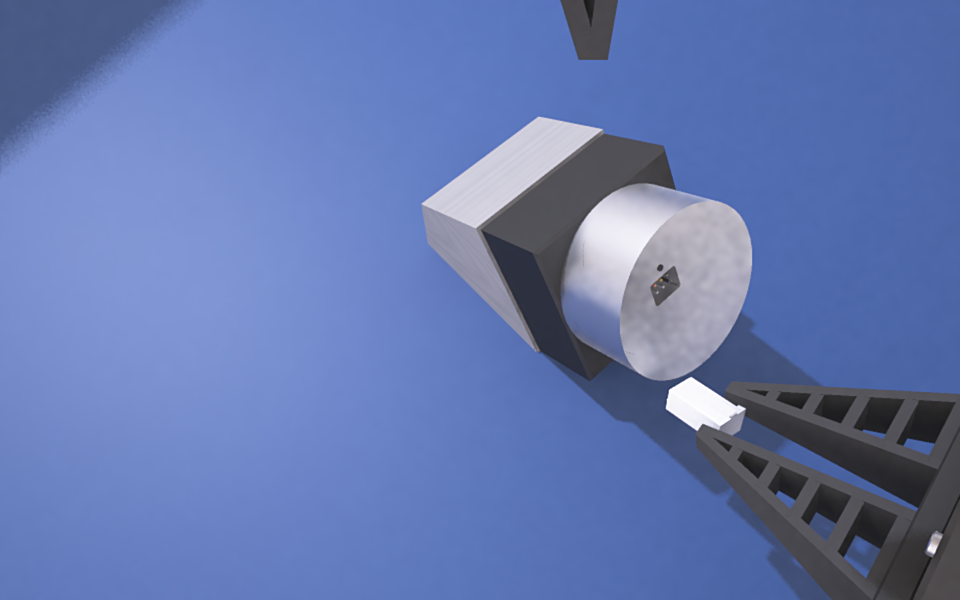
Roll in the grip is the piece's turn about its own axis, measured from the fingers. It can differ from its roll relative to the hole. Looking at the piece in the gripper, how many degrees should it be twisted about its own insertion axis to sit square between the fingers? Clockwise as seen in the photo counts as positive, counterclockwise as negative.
-20°

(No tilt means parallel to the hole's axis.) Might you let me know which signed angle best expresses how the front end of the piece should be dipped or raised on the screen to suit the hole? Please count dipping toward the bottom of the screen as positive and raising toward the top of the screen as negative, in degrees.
+5°

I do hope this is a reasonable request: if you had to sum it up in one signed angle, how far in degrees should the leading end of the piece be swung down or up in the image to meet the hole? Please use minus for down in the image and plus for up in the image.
-5°

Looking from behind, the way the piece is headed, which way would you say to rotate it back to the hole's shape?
Counterclockwise.

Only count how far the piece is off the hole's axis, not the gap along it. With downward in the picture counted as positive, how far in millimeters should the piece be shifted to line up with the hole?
-25.4 mm

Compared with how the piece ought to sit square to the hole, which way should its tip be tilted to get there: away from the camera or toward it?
Away from the camera

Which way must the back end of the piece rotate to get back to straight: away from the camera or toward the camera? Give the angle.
Toward the camera, 9°

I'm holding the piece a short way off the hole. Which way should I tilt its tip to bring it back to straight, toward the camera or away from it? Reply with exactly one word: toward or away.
away

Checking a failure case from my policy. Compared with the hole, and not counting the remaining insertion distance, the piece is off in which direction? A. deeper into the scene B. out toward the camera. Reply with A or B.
A
